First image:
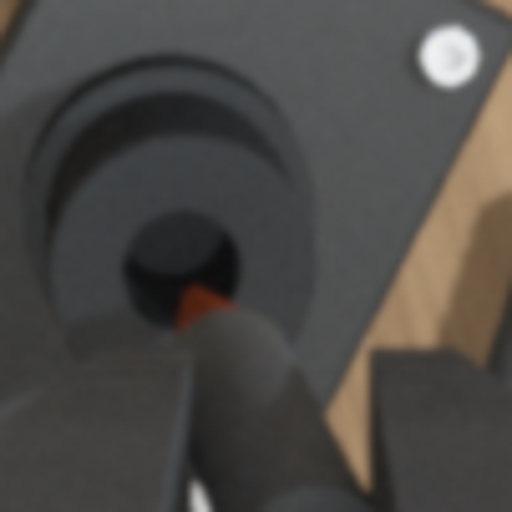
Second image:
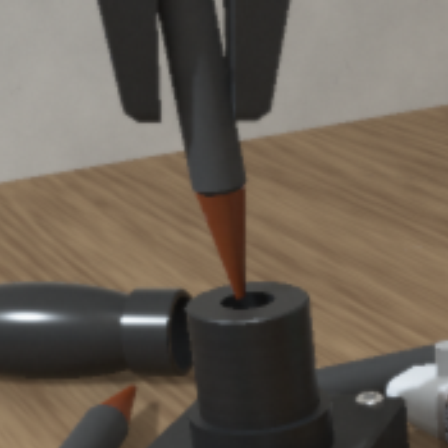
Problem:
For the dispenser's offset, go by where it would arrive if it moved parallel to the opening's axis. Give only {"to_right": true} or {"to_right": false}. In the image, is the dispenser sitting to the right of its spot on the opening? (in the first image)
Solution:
{"to_right": true}
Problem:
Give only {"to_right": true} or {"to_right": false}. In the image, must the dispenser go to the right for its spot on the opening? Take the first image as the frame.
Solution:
{"to_right": false}
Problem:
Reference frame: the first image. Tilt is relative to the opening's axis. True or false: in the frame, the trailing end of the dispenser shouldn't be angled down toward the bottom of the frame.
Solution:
True
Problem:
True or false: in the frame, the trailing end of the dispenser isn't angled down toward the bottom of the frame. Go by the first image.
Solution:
False
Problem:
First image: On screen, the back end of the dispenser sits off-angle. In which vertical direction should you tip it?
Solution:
Up
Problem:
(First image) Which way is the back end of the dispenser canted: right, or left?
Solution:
It's canted right.
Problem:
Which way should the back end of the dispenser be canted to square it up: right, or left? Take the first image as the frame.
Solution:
It should be canted left.
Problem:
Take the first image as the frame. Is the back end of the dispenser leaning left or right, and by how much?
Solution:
Right, 4°
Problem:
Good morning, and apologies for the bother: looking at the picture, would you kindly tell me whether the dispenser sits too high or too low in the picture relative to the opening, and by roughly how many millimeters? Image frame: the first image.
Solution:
Too low, by 2.1 mm
